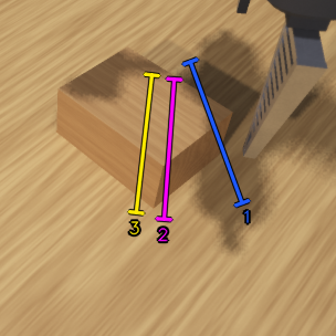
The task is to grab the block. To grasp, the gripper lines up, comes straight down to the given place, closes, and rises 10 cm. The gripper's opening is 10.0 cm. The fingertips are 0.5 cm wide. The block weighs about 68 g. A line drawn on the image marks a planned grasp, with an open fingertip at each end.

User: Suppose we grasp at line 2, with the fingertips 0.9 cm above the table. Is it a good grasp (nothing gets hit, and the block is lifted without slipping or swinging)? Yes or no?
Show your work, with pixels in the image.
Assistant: Open fingertips: [164, 219] and [174, 79]
Way in: clear.
The fingers overlap it by 2.3 cm from their tips.
They meet a corner or a slope.
That's too steep for friction to hold.
Answer: No
